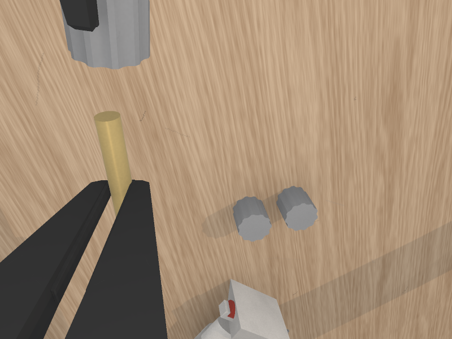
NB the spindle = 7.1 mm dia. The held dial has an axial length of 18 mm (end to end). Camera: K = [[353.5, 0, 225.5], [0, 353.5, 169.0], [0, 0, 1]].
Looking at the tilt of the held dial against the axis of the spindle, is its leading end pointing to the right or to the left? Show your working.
Leading end at (110, 50)
10 mm back along its center line: (106, 8)
If it were straight, that would be at (102, 6)
The difference has a component of 3.4 px to the right
At about 4.53 px/mm, that's 3.4 / 4.53 = 0.8 mm
Its rear end leans asin(0.8 / 10) = 5° that way, so its leading end points to the left
=> left
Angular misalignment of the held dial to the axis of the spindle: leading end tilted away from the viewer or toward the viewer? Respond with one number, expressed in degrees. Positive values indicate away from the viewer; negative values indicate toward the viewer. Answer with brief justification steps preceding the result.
Leading end at (110, 50)
10 mm back along its center line: (106, 8)
If it were straight, that would be at (102, 6)
The difference has a component of 1.4 px toward the viewer
At about 0.7 px/mm, that's 1.4 / 0.7 = 2.0 mm
Its rear end leans asin(2.0 / 10) = 12° that way, so its leading end points away from the viewer
=> 12
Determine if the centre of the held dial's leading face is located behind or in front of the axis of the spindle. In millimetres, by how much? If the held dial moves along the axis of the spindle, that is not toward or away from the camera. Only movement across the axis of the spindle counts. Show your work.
Leading end at (110, 50), spindle at (107, 116)
Gap along the axis ≈ 17.9 mm
Pushed straight on, it lands at (122, 117)
Its miss has a component of 2.9 px toward the viewer
Scale that way ≈ 1.47 px/mm
Offset = 2.9 / 1.47 = 2.0 mm
=> 2.0 mm in front
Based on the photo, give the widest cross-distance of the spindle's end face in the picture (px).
27
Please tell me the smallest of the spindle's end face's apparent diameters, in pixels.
10
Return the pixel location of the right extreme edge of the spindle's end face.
(120, 114)
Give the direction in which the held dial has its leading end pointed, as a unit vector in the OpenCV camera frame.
[-0.13, 0.73, 0.67]
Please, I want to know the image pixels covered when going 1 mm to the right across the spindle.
3.8
